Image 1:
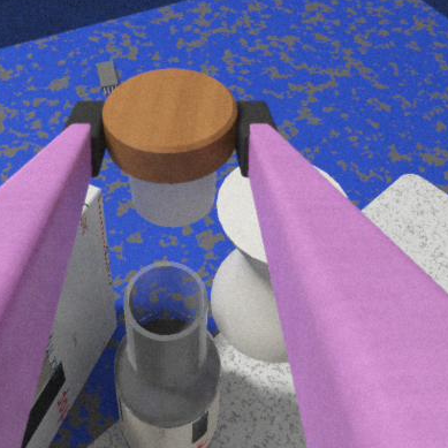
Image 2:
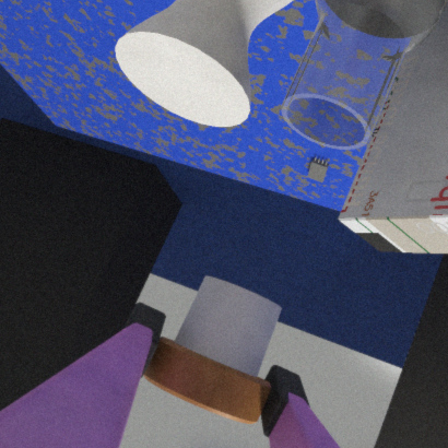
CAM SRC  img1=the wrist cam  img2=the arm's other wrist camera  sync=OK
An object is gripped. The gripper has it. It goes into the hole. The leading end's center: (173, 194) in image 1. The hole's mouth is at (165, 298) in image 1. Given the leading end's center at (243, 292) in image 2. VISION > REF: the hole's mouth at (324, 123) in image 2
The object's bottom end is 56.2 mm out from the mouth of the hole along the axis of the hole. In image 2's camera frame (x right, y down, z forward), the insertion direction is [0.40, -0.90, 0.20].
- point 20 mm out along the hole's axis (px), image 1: (164, 262)
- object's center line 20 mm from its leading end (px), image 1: (171, 136)
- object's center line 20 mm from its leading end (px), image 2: (213, 363)
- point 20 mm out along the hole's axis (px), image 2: (299, 182)
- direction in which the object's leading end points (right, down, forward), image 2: [0.39, -0.91, 0.11]
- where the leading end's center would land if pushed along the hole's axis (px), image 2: (320, 113)
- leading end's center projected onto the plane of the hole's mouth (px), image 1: (174, 309)
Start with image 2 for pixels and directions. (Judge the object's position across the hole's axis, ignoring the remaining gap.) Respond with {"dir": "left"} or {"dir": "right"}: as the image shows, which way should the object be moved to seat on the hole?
{"dir": "right"}
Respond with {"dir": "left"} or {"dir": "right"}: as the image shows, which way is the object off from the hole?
{"dir": "left"}
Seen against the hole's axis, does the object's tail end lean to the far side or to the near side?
far side
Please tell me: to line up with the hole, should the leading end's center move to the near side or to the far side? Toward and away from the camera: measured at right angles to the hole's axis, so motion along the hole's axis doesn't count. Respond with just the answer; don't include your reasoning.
far side
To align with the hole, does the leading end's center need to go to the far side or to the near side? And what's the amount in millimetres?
far side, 4 mm
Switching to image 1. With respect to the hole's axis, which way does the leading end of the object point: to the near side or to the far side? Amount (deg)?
near side, 5 degrees
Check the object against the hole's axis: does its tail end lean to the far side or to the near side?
far side
